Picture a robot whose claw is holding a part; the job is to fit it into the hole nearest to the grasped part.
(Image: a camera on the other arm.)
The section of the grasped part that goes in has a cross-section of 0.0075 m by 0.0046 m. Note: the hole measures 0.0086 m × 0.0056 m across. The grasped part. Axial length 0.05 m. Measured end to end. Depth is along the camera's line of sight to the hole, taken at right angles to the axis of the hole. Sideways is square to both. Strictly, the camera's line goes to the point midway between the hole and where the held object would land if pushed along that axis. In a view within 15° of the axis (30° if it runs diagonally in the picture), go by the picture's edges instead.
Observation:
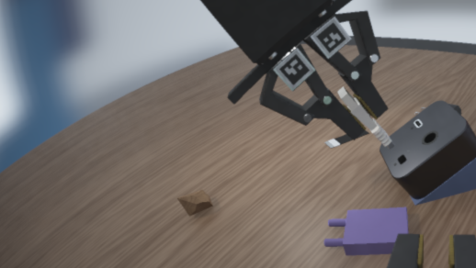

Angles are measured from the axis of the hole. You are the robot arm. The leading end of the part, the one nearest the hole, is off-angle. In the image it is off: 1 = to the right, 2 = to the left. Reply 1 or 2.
1
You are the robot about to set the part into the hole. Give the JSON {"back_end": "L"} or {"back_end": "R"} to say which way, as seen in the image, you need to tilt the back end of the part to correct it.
{"back_end": "R"}
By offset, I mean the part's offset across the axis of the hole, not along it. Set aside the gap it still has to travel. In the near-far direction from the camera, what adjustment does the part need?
Move it nearer the camera.
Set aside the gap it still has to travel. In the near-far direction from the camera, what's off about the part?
It's too far from the camera.
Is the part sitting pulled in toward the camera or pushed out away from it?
Pushed out away from the camera, 7.0 mm.
